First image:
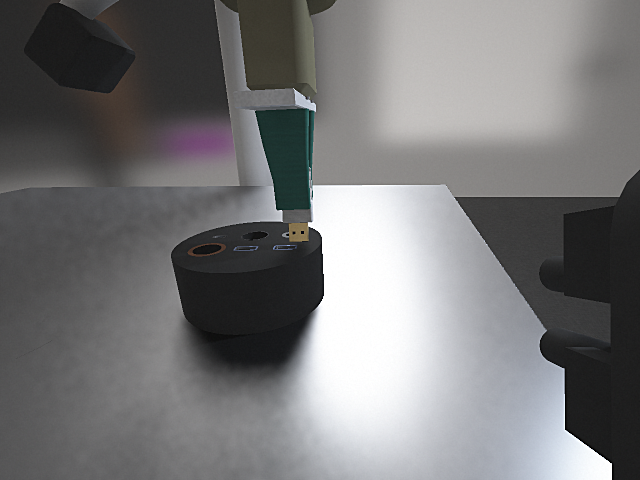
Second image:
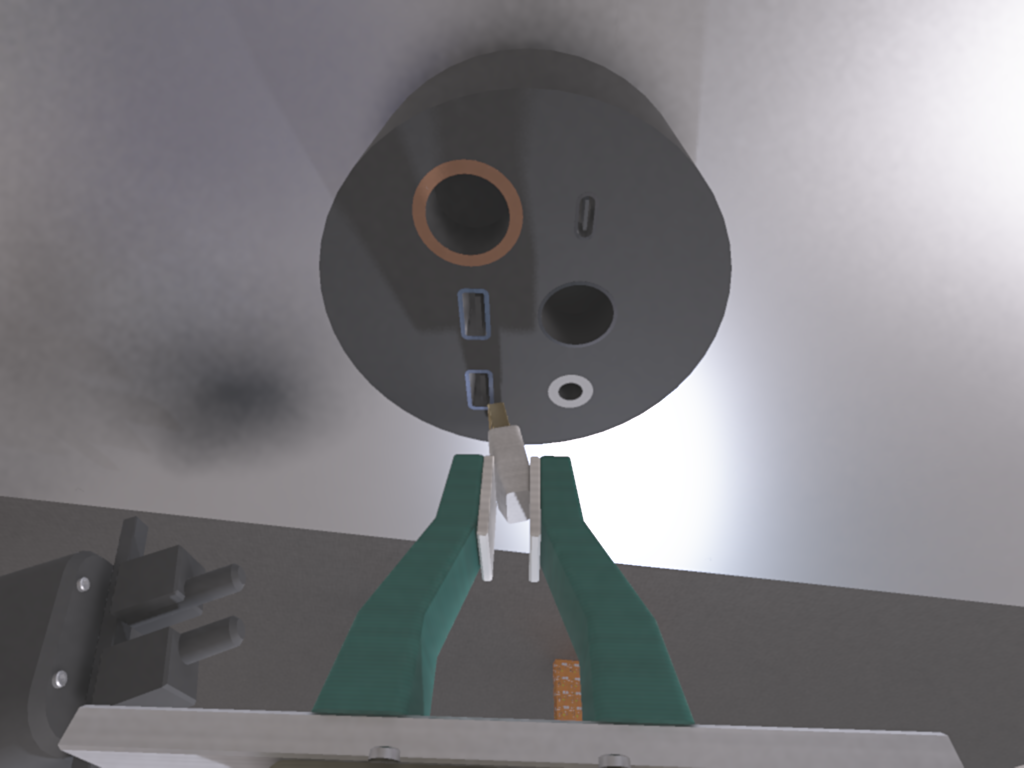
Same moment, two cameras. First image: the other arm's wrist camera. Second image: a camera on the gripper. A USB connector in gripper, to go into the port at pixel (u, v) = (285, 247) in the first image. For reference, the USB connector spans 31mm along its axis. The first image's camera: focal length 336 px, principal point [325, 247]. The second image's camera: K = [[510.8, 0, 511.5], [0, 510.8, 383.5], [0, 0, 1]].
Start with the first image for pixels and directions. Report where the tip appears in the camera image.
[299, 241]

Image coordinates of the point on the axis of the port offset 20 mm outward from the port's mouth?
[282, 216]

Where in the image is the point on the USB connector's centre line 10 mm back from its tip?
[298, 225]

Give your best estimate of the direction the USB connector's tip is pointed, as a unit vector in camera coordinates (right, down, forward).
[0.03, 0.99, 0.13]

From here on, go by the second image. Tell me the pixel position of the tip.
[496, 417]

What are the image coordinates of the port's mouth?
[479, 390]

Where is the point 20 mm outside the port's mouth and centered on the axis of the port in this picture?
[473, 445]

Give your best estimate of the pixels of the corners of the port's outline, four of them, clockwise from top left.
[469, 372], [488, 372], [490, 406], [471, 406]

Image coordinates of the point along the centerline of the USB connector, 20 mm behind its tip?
[509, 472]

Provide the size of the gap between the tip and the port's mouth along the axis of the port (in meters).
0.0022 m

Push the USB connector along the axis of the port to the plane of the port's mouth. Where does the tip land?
[496, 412]

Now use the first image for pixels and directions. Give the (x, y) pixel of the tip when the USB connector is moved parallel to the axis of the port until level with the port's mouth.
[299, 244]

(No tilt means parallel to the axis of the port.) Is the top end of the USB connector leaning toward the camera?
No

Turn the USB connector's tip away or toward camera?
away

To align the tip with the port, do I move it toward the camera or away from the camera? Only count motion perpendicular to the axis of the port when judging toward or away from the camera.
toward

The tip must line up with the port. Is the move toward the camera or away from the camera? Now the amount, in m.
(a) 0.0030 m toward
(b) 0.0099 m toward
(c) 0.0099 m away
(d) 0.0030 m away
a

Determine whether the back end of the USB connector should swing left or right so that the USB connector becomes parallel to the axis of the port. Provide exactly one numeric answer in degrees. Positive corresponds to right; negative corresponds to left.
-2
